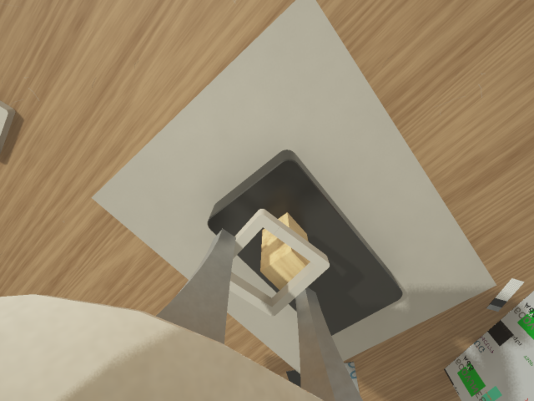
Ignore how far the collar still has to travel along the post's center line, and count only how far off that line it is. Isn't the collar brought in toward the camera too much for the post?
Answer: Yes
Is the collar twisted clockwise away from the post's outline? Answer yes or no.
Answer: No
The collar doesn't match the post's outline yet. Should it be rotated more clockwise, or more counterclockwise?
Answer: It should be rotated more clockwise.
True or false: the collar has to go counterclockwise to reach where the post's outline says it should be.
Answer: False.
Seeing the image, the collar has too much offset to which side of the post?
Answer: The left
